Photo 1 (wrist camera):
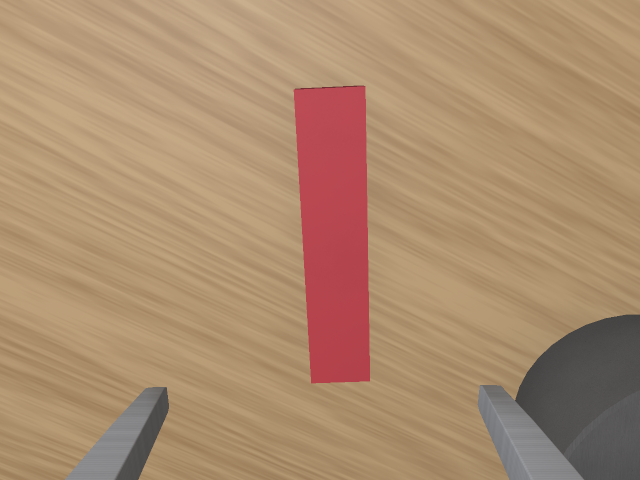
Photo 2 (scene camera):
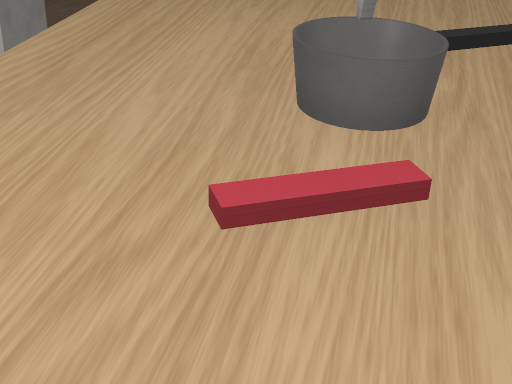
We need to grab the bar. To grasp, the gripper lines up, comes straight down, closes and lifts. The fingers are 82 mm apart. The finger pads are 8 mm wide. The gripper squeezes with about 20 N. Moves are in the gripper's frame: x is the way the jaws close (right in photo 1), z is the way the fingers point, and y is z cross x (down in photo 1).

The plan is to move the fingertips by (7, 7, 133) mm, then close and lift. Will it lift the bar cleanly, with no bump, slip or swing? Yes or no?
Yes

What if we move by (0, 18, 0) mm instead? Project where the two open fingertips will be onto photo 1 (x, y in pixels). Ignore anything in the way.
(175, 452) and (472, 451)

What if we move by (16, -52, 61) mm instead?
(248, 161) and (486, 158)

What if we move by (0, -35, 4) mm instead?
(157, 270) and (486, 267)

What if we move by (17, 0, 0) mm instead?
(230, 396) and (541, 394)

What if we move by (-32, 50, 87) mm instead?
(167, 373) and (344, 372)
